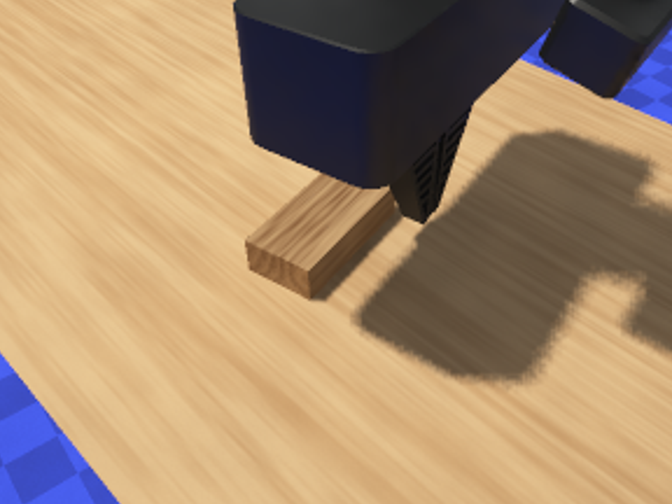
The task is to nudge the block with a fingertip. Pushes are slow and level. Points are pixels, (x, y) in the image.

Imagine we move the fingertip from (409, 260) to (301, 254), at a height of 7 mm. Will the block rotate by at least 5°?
Yes
